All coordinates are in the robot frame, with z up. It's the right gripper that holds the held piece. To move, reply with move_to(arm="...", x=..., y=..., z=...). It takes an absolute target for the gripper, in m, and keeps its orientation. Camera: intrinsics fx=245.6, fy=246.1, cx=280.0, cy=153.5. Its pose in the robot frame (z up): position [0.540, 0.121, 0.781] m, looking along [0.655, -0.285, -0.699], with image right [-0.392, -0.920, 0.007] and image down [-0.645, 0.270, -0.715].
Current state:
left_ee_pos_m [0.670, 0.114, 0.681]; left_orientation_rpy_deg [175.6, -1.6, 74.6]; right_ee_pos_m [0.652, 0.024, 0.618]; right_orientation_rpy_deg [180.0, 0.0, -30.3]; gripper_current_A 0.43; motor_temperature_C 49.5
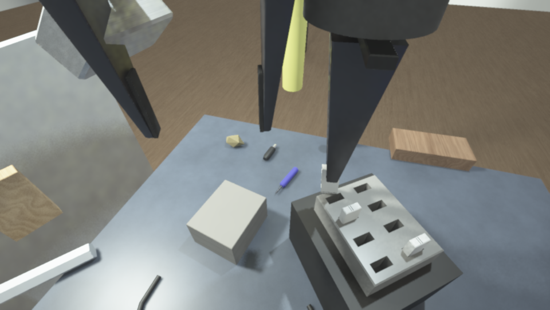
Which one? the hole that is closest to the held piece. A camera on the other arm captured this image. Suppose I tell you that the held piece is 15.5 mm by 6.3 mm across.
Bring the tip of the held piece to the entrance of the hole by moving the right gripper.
move_to(arm="right", x=0.643, y=0.023, z=0.617)
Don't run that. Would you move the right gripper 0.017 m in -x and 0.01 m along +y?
move_to(arm="right", x=0.635, y=0.034, z=0.618)
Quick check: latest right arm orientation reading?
[180.0, 0.0, -30.3]
